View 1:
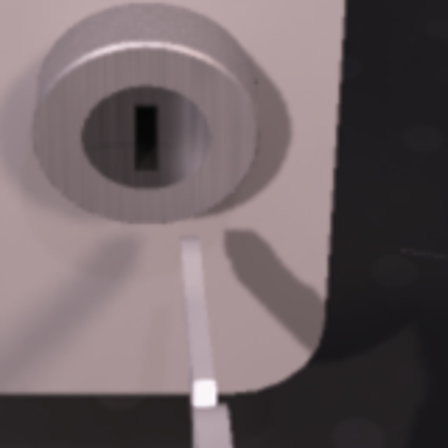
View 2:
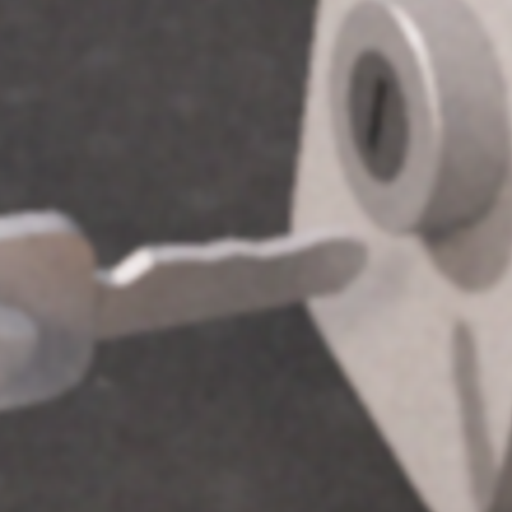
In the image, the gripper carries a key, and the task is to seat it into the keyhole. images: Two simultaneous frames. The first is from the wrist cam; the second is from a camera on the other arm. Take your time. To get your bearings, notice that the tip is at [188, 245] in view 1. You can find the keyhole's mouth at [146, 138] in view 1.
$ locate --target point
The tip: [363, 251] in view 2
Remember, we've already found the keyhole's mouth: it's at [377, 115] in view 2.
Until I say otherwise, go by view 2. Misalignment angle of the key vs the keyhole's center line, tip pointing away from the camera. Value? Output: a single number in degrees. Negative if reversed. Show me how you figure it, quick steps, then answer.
Tip at [363, 251]
30 mm back along its center line: [105, 297]
If it were straight, that would be at [100, 288]
The difference has a component of 3.6 px toward the camera
At about 2.22 px/mm, that's 3.6 / 2.22 = 1.6 mm
Its back end leans asin(1.6 / 30) = 3° that way, so its tip points away from the camera
Answer: 3
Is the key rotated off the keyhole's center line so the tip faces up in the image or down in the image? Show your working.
Tip at [363, 251]
30 mm back along its center line: [105, 297]
If it were straight, that would be at [100, 288]
The difference has a component of 9.2 px down in the image
At about 9.74 px/mm, that's 9.2 / 9.74 = 0.9 mm
Its back end leans asin(0.9 / 30) = 2° that way, so its tip points up in the image
Answer: Up
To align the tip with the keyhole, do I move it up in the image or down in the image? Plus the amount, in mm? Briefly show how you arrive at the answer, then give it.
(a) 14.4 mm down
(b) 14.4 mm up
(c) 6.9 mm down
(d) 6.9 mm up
Tip at [363, 251], keyhole at [377, 115]
Gap along the axis ≈ 1.9 mm
Pushed straight in, it lands at [379, 249]
Its miss has a component of 132.5 px down in the image
Scale that way ≈ 9.21 px/mm
Offset = 132.5 / 9.21 = 14.4 mm
Answer: b
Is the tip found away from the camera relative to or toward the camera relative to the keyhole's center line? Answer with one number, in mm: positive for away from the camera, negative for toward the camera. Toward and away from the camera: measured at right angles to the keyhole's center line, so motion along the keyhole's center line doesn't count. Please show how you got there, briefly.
View 2: tip at [363, 251], keyhole at [377, 115]
View 1: tip at [188, 245], keyhole at [146, 138]
Let g be the gap along the axis, d the offset away from view 2's camera, and s the offset downward in view 2
s ≈ 14.4 mm
In view 2 it looks 3.3 mm out along the axis: 0.9 g + 0.43 d - 0.02 s = 3.3
In view 1 it looks 5.4 mm across the axis (right is positive): -0.78 d + 0.62 s = 5.4
Solving: g = 1.8 mm, d = 4.5 mm
Answer: 4.5
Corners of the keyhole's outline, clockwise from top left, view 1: [134, 105], [157, 105], [157, 170], [134, 170]
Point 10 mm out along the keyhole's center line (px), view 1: [144, 195]
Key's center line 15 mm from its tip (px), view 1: [197, 338]
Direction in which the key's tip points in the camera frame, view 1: [-0.08, -0.45, 0.89]
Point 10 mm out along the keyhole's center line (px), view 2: [291, 125]
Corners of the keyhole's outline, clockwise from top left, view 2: [377, 72], [388, 84], [376, 158], [366, 145]
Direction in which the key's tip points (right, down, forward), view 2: [0.95, -0.12, 0.29]
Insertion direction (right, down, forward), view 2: [0.97, -0.09, 0.24]
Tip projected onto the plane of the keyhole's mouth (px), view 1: [188, 234]
